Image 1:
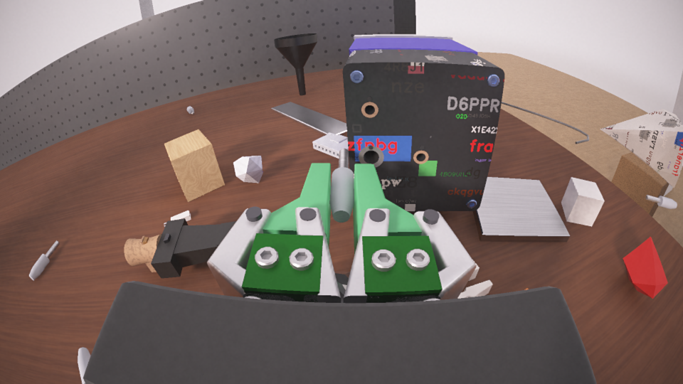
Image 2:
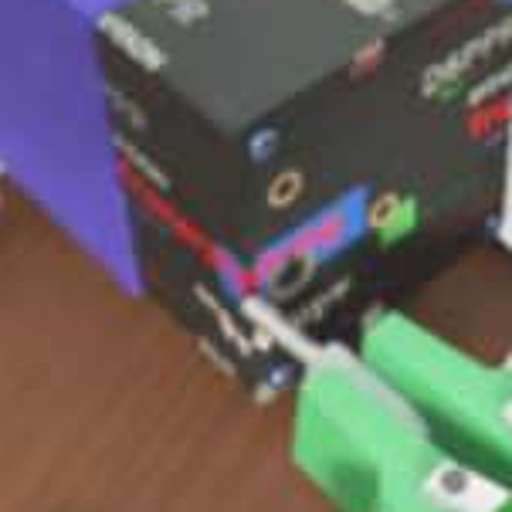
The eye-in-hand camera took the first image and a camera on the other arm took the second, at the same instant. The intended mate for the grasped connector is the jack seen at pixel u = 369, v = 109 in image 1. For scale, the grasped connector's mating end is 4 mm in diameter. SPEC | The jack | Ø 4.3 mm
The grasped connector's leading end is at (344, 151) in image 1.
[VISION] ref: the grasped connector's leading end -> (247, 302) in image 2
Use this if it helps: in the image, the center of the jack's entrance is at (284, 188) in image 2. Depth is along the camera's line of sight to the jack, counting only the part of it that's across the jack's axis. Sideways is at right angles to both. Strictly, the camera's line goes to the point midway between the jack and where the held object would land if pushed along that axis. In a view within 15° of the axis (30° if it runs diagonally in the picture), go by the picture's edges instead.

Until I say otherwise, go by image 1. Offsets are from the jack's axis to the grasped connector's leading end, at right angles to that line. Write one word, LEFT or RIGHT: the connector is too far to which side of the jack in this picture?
LEFT
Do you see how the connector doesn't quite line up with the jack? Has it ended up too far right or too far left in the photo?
It's ended up too far left.
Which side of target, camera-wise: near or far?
Far.
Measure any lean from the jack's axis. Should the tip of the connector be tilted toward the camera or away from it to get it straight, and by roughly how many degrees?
Away from the camera, 3.0°
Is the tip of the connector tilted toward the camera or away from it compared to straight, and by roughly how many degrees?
Toward the camera, 3.0°
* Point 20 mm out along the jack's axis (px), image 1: (368, 129)
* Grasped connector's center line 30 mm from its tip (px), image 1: (342, 196)
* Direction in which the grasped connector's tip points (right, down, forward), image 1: [0.03, -0.63, 0.78]
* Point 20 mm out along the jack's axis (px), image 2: (364, 255)
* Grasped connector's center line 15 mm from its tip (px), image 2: (309, 353)
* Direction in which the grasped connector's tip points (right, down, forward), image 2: [-0.72, -0.53, 0.45]
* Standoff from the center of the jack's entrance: 2.7 mm
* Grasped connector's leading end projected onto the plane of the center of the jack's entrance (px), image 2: (238, 293)
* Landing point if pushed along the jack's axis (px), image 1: (344, 148)
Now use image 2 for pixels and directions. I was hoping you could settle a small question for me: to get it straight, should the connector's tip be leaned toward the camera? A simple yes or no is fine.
No
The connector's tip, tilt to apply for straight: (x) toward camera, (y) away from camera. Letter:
y
